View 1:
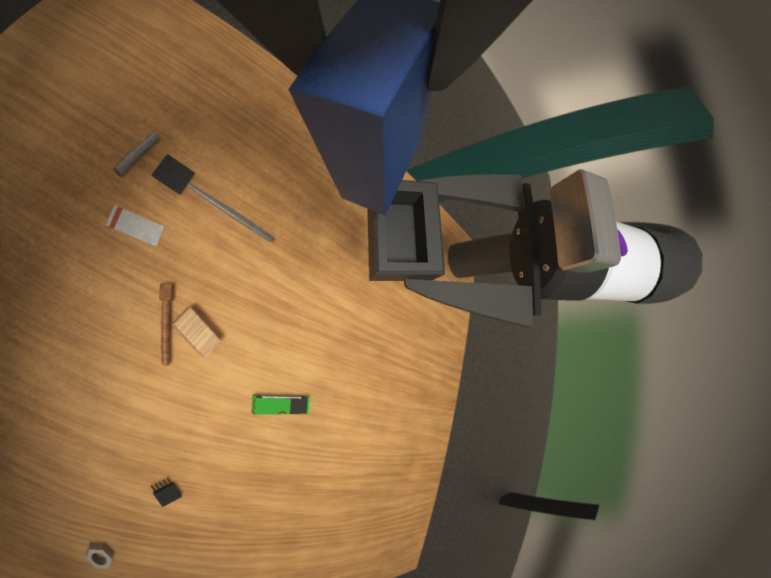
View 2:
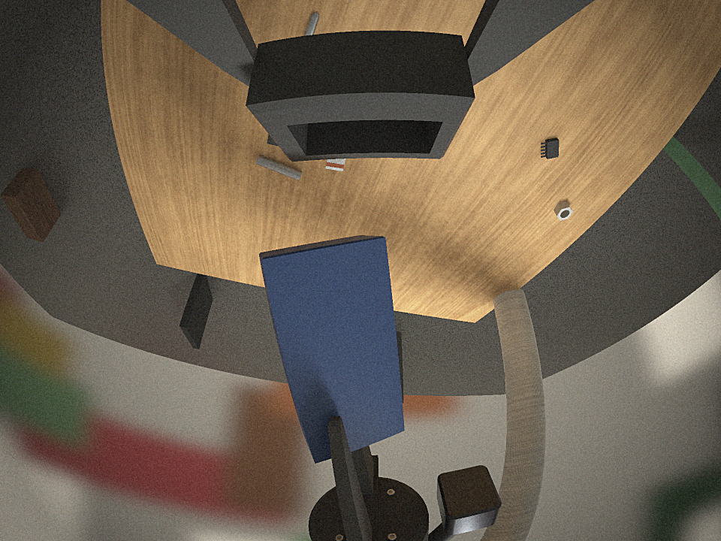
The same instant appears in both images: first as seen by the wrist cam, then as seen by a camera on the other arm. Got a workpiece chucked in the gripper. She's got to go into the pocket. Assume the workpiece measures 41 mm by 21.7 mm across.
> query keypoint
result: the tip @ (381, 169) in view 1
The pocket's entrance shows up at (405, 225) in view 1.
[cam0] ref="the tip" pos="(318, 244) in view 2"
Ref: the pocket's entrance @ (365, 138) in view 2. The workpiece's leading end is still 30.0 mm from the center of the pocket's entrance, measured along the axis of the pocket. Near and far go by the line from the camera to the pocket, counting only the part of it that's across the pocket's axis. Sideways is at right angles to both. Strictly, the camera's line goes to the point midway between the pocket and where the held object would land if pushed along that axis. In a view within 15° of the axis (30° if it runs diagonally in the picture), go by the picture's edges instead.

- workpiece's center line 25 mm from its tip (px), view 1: (380, 145)
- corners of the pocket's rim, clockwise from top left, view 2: (286, 125), (443, 121), (429, 153), (305, 155)
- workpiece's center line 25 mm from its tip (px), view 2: (329, 312)
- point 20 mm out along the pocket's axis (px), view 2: (366, 202)
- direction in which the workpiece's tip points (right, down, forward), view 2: [-0.13, -0.97, -0.19]
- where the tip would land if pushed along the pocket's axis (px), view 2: (320, 162)
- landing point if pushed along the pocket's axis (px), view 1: (371, 195)
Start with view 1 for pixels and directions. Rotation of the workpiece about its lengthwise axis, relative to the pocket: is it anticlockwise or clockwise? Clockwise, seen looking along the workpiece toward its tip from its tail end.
clockwise
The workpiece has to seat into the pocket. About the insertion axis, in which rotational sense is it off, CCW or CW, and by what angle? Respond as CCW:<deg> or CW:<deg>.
CW:25
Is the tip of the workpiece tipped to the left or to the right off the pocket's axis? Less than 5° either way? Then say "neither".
right
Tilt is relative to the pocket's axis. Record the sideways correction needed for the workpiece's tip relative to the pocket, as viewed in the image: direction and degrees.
Left, 7°
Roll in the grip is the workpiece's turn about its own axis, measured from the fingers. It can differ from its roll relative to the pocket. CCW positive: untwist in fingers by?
+25°
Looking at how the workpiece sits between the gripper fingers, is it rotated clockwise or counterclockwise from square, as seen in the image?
Clockwise
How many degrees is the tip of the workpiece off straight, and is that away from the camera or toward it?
12°, away from the camera
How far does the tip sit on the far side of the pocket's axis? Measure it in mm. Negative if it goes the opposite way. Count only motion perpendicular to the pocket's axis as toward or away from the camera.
6
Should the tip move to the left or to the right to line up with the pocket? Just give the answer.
right
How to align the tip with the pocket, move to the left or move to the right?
right
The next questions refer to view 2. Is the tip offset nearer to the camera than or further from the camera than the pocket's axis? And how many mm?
21 mm further
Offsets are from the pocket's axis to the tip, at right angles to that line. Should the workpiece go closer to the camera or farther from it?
Closer
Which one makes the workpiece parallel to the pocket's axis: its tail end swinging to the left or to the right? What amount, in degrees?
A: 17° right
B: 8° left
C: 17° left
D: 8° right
B
